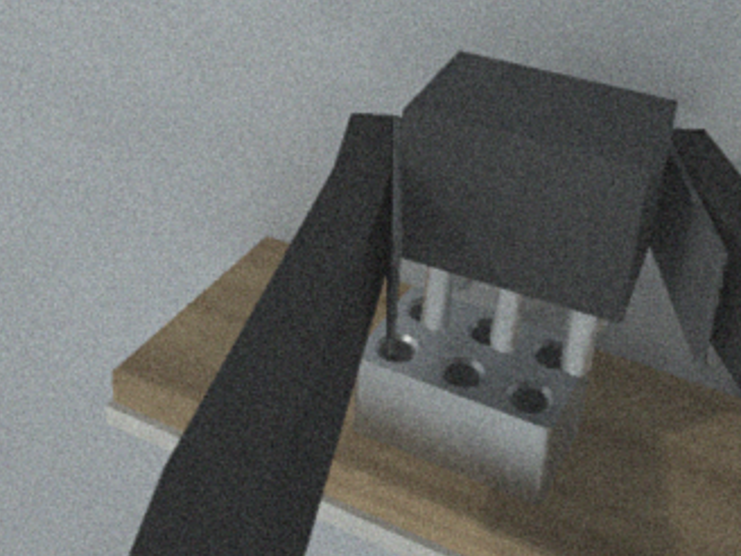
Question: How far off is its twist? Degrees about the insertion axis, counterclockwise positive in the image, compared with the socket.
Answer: +4

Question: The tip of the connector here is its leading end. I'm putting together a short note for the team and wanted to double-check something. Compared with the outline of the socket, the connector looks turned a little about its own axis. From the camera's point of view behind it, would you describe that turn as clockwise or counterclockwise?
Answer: Counterclockwise

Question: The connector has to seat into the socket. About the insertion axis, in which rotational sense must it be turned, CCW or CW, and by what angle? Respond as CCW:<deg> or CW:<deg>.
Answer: CW:4

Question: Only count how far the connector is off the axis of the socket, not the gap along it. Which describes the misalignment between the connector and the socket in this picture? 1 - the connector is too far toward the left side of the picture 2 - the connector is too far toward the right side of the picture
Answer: 2

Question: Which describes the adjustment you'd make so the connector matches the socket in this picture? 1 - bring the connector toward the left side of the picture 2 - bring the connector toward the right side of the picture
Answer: 1

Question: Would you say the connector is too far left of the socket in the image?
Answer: No

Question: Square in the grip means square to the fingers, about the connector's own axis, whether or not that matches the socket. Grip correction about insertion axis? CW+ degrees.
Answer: -23°

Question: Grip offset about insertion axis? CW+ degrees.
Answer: +23°
